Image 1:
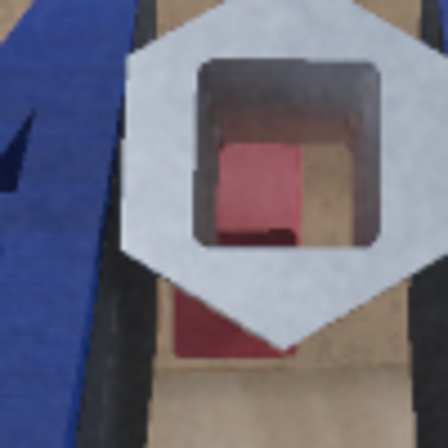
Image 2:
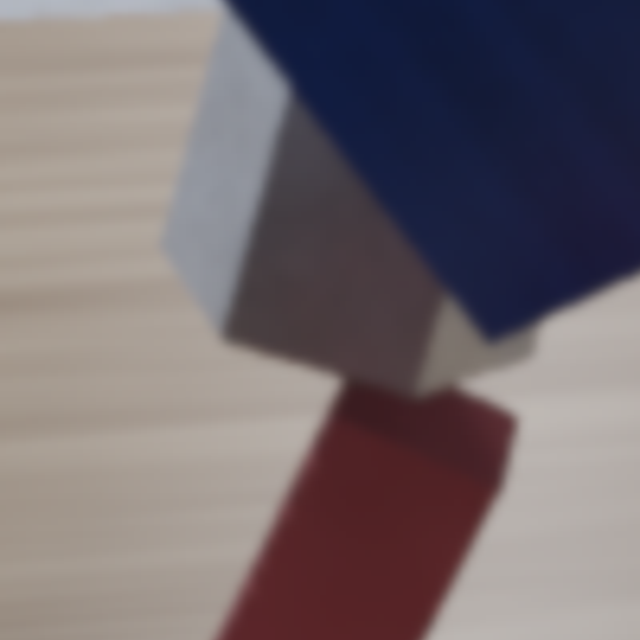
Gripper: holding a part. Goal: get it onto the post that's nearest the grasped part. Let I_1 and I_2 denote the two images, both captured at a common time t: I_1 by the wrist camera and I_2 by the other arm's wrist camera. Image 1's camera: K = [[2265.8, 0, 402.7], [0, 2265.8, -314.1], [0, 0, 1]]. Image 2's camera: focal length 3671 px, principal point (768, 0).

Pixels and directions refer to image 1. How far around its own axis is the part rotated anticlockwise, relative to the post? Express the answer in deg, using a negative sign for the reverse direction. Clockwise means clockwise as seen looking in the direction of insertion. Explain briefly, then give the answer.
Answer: Across its leading end, its midline runs from (167, 211) to (401, 212)
Matched to the post, that would run from (167, 214) to (400, 210)
So it's rolled about 1° clockwise
Answer: -1
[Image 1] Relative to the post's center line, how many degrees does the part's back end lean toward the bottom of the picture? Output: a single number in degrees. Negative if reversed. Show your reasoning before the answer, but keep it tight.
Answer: Leading end at (284, 212)
30 mm back along its center line: (287, 162)
If it were straight, that would be at (275, 293)
The difference has a component of 129.6 px toward the top of the picture
At about 27.08 px/mm, that's 129.6 / 27.08 = 4.8 mm
Its back end leans asin(4.8 / 30) = 9° that way, so its leading end points toward the bottom of the picture
Answer: -9
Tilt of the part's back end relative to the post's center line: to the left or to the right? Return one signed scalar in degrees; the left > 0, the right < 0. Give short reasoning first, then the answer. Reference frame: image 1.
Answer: Leading end at (284, 212)
30 mm back along its center line: (287, 162)
If it were straight, that would be at (275, 293)
The difference has a component of 10.5 px to the right
At about 26.52 px/mm, that's 10.5 / 26.52 = 0.4 mm
Its back end leans asin(0.4 / 30) = 1° that way, so its leading end points to the left
Answer: -1
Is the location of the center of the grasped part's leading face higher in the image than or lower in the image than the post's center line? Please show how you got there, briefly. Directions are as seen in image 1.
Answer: Leading end at (284, 212), post at (235, 293)
Gap along the axis ≈ 1.1 mm
Pushed straight on, it lands at (284, 209)
Its miss has a component of 83.8 px toward the top of the picture
Scale that way ≈ 20.07 px/mm
Offset = 83.8 / 20.07 = 4.2 mm
Answer: Higher
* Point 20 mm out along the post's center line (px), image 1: (220, 359)
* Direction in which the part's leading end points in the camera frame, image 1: [-0.05, 0.28, 0.96]
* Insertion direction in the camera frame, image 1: [-0.04, 0.13, 0.99]
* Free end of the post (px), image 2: (429, 415)
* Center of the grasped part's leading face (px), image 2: (344, 310)
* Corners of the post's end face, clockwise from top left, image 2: (358, 341), (521, 415), (503, 492), (332, 415)
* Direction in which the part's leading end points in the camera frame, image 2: [-0.29, 0.91, 0.29]
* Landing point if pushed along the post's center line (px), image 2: (331, 336)
